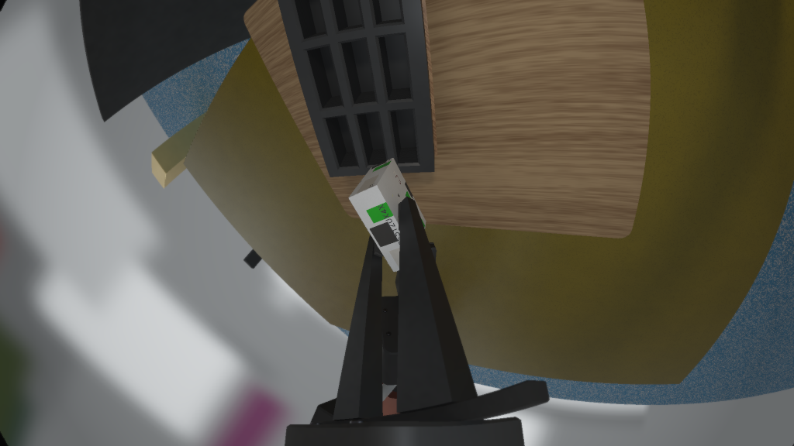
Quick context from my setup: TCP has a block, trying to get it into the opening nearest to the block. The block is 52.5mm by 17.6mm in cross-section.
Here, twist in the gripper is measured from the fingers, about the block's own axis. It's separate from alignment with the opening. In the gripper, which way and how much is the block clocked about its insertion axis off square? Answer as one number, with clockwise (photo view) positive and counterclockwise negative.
25°
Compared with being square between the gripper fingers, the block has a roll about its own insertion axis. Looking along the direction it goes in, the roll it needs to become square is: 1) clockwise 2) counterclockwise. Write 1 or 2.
2
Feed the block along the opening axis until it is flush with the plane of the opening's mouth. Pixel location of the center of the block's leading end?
[406, 145]
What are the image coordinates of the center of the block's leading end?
[399, 195]
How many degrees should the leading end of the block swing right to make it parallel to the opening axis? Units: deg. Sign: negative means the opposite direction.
-5
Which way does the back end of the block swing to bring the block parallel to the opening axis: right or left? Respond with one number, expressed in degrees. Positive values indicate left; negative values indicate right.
-5
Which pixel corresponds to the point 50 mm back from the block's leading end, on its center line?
[386, 231]
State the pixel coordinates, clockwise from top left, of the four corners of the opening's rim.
[389, 112], [412, 110], [418, 163], [397, 164]
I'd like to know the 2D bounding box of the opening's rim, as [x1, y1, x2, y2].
[389, 110, 418, 164]
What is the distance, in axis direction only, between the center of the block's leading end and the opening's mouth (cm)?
6.8 cm
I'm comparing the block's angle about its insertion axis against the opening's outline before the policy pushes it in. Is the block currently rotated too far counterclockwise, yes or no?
Yes.
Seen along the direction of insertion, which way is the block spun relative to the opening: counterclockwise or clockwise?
It's spun counterclockwise.
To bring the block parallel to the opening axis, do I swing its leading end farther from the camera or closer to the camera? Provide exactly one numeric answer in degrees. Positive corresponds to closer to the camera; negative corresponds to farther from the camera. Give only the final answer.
17
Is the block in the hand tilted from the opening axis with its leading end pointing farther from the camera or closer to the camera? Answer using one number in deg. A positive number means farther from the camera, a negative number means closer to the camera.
17
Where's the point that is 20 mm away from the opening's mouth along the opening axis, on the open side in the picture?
[402, 151]
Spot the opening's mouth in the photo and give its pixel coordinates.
[404, 139]
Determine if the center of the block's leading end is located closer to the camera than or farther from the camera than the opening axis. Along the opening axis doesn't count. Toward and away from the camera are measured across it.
Farther
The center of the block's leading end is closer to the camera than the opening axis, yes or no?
No
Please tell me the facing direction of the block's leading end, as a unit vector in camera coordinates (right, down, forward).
[0.14, -0.48, 0.87]
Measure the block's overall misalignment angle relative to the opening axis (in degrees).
17°
